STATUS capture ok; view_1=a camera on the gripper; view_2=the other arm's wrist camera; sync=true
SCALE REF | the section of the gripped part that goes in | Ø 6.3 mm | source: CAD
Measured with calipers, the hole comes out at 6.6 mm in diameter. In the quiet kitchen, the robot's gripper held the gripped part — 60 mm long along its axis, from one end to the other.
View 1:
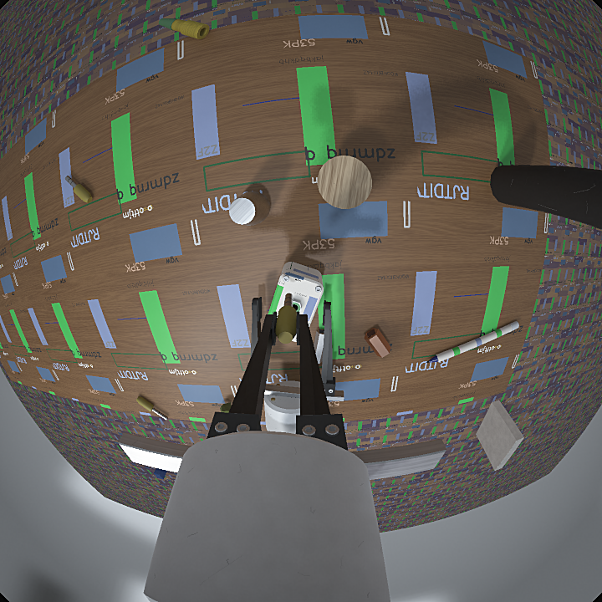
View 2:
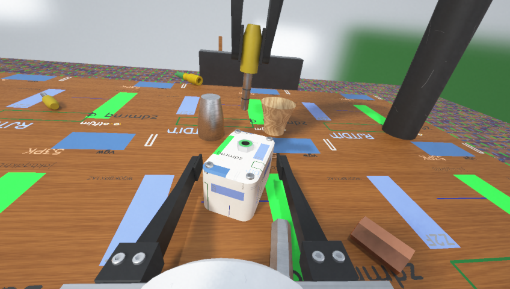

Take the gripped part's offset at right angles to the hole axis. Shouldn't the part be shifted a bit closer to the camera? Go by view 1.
No
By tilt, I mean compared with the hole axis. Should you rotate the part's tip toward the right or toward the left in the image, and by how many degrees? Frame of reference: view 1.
Toward the right, 2°
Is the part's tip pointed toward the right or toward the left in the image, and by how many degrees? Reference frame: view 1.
Toward the left, 2°
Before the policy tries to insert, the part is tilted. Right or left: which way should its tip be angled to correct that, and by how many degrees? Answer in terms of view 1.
Right, 2 degrees
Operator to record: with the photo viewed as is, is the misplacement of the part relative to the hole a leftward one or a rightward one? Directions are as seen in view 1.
Leftward
